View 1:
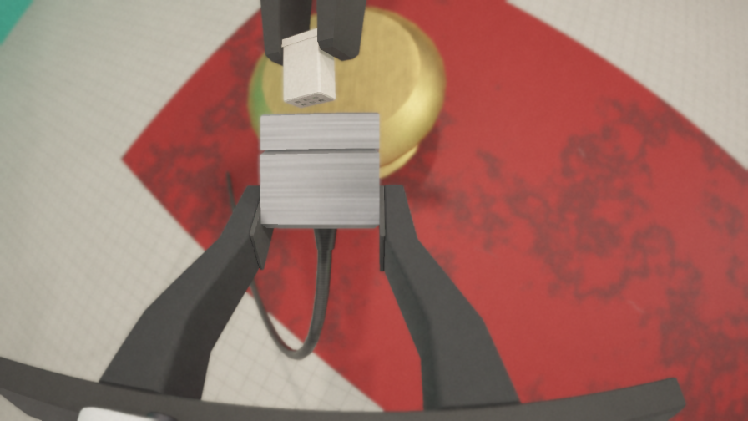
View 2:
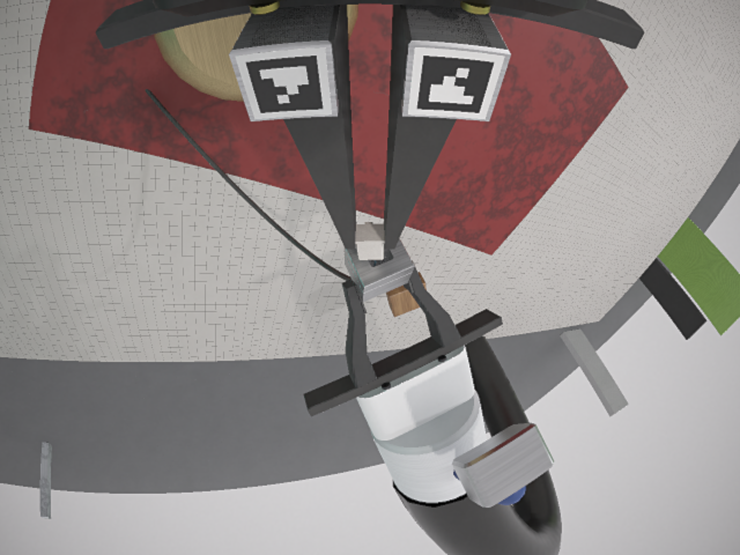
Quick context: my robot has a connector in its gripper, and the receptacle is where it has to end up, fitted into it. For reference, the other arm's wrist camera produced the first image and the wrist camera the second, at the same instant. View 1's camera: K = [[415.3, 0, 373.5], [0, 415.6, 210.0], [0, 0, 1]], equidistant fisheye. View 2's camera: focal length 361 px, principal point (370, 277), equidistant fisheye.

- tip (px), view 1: (309, 101)
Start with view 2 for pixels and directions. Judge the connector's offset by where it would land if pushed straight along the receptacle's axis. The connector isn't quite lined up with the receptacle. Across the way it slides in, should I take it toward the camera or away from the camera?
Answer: away
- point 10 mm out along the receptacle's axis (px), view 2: (380, 245)
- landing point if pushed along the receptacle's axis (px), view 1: (309, 120)
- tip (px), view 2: (371, 252)
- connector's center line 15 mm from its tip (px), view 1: (308, 44)
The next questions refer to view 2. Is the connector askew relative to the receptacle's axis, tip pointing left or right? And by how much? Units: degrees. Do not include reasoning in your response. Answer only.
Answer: right, 6°
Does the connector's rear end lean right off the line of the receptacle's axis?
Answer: no
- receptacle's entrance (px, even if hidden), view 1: (325, 119)
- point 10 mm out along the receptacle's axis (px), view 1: (325, 78)
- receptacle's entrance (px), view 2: (379, 255)
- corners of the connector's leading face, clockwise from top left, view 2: (358, 245), (383, 244), (383, 259), (358, 260)
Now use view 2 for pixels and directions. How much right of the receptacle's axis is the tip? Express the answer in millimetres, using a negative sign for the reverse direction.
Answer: -3.8
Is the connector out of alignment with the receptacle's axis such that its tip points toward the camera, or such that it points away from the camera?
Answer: toward
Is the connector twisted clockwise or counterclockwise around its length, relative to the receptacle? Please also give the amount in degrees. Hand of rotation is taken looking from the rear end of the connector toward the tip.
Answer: clockwise, 25°
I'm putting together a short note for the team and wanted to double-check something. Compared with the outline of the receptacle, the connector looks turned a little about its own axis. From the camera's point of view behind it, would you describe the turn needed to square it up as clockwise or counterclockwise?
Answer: Counterclockwise
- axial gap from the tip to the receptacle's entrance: 4.7 mm
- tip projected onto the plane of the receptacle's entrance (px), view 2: (370, 256)
